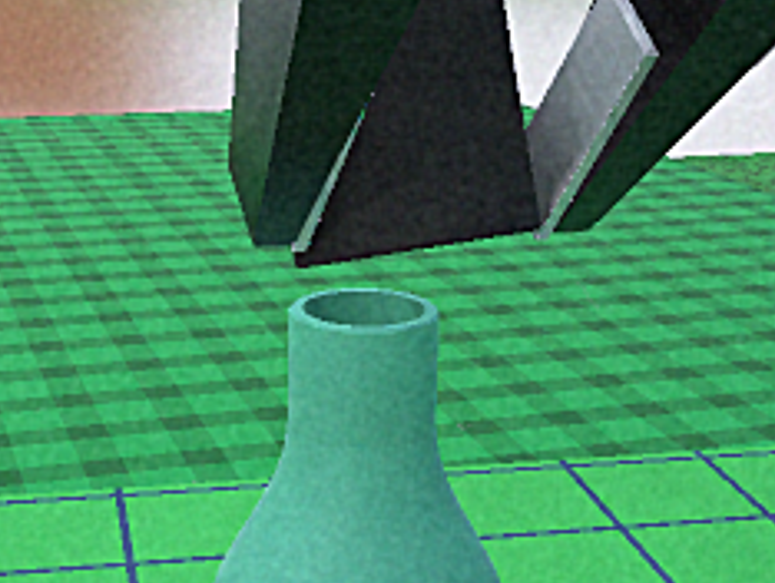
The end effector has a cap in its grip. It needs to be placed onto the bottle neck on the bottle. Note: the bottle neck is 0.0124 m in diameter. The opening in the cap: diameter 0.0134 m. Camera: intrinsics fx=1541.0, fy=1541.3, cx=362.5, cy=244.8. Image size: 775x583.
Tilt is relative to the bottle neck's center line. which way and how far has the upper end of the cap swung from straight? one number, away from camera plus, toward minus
+15°
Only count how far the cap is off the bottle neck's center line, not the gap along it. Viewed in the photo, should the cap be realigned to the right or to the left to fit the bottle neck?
Left
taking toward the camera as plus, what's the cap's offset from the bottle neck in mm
+12.6 mm
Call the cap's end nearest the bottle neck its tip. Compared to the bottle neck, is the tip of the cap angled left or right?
Right.
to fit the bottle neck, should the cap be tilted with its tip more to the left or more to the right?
left
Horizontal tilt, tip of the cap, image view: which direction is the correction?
Left
